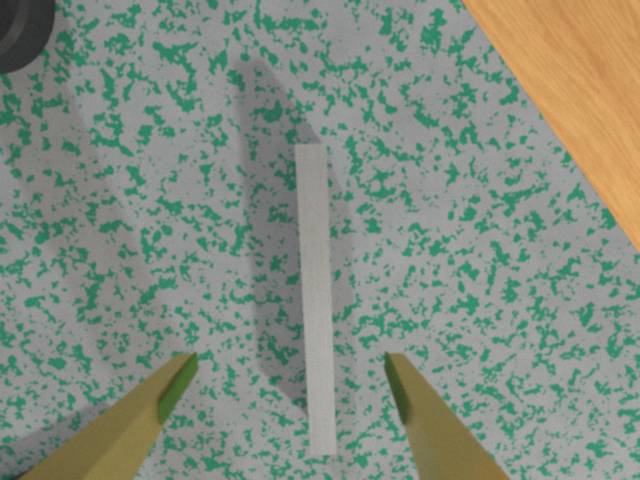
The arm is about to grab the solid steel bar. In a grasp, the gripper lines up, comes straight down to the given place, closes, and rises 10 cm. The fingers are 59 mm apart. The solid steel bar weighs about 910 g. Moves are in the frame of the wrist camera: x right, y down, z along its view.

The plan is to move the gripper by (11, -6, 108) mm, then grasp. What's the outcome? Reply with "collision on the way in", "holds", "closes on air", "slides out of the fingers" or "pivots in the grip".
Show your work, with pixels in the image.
Open fingertips: (277, 288) and (367, 288)
Their height above the table: 19 mm
Way in: clear.
The fingers overlap it by 13 mm from their tips.
Width at the pads: 17 mm
Once gripped, the pads press on it head-on.
Weight: about 910 g
Center of mass: (317, 305), 13 mm horizontally from the middle of where it's gripped
The pads can hold that.
Answer: holds

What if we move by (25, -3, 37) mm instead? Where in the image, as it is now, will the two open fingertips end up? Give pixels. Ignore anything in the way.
(289, 320) and (425, 320)

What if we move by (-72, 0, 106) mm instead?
(149, 298) and (239, 298)
